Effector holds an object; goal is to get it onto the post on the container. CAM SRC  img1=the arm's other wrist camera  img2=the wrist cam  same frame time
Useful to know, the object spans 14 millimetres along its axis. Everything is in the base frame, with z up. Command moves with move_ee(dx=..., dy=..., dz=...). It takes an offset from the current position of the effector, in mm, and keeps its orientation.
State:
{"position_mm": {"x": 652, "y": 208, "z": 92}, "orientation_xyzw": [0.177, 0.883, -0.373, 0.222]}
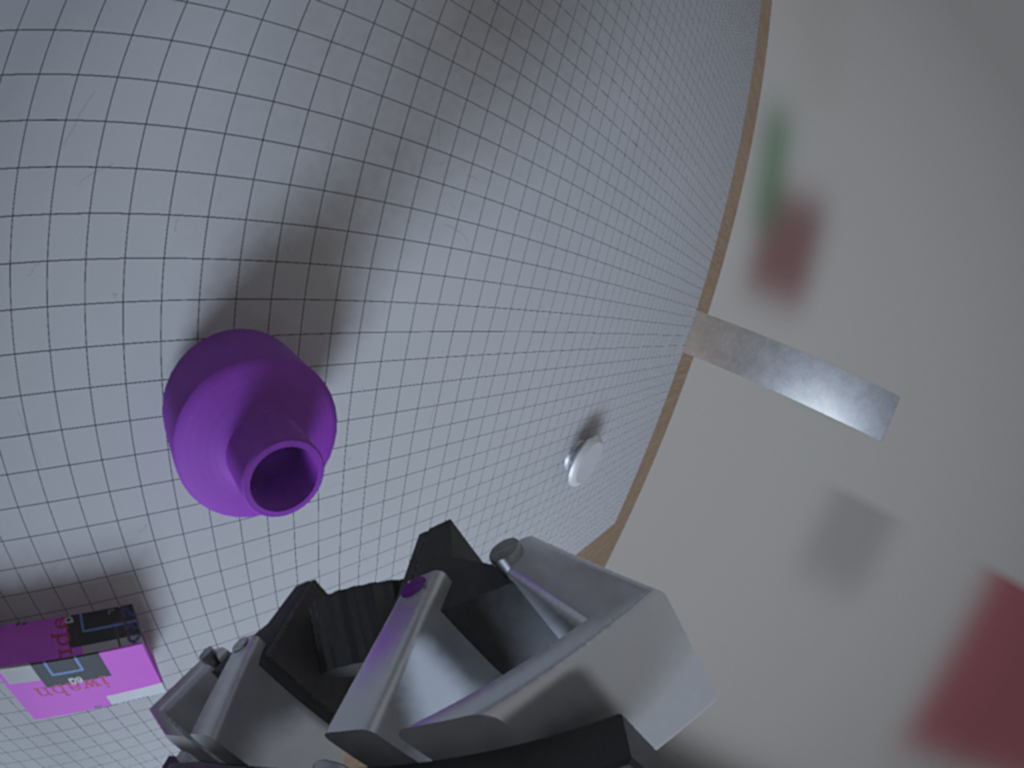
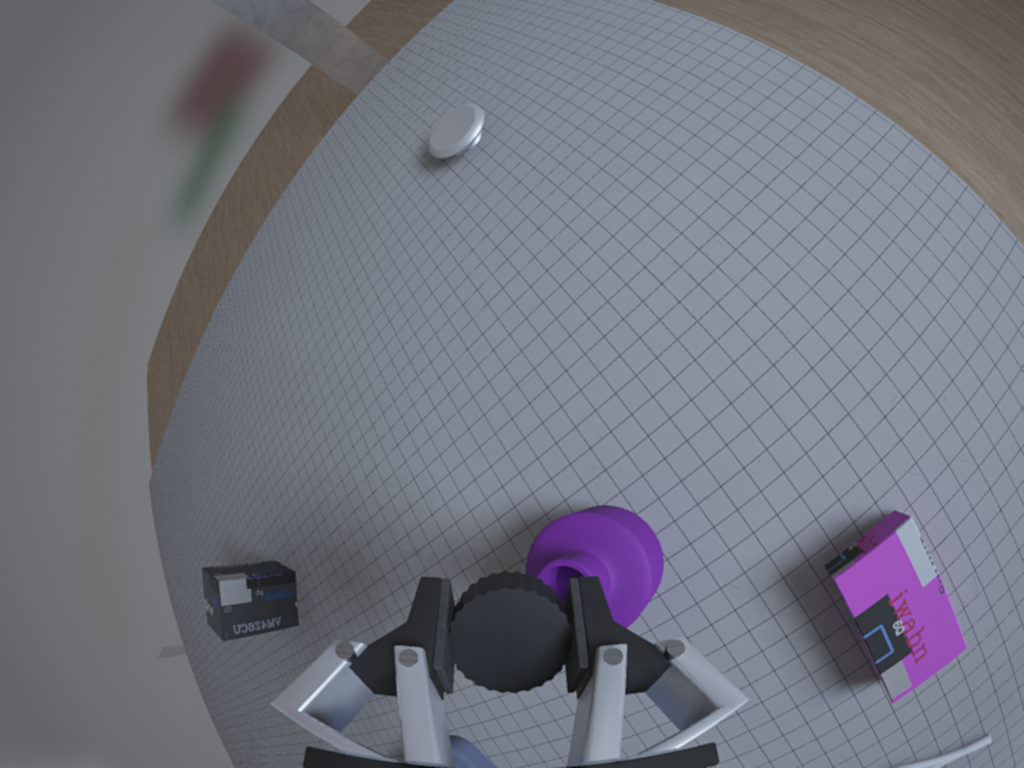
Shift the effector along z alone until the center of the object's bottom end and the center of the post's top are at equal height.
move_ee(dx=0, dy=0, dz=-43)
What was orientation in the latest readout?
[0.177, 0.883, -0.373, 0.222]
